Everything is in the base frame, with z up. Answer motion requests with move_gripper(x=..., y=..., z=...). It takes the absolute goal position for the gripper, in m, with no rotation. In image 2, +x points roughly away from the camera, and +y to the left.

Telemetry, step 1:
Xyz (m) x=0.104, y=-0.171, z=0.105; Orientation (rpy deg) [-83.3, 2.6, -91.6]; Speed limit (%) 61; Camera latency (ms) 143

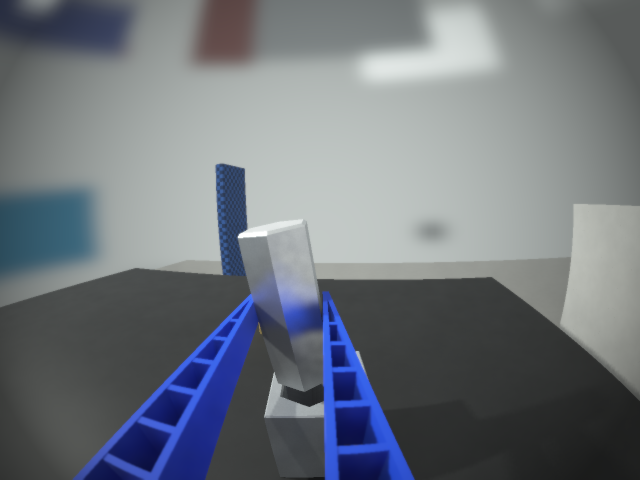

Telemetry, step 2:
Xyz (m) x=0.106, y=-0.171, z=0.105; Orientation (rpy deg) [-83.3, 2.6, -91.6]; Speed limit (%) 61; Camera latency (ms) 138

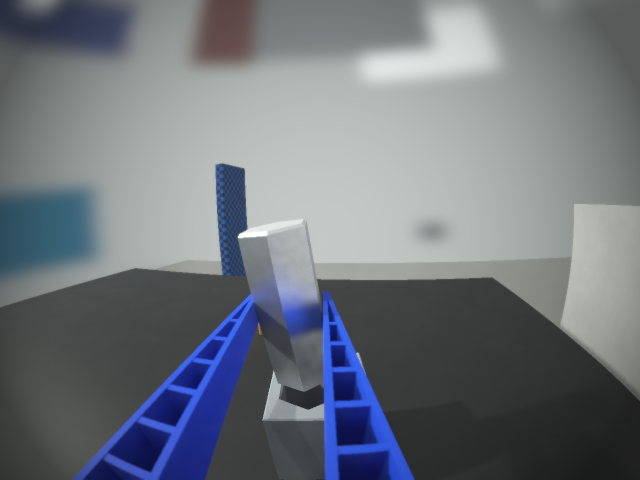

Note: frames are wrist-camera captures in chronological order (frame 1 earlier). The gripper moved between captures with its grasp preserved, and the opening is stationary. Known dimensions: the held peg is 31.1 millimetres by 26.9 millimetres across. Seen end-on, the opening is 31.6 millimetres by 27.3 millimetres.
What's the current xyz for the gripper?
x=0.106, y=-0.171, z=0.105
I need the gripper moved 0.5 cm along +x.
move_gripper(x=0.111, y=-0.171, z=0.105)
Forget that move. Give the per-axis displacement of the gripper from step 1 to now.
x=0.002, y=0.000, z=0.000
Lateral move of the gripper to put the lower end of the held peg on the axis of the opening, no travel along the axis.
move_gripper(x=0.104, y=-0.172, z=0.105)
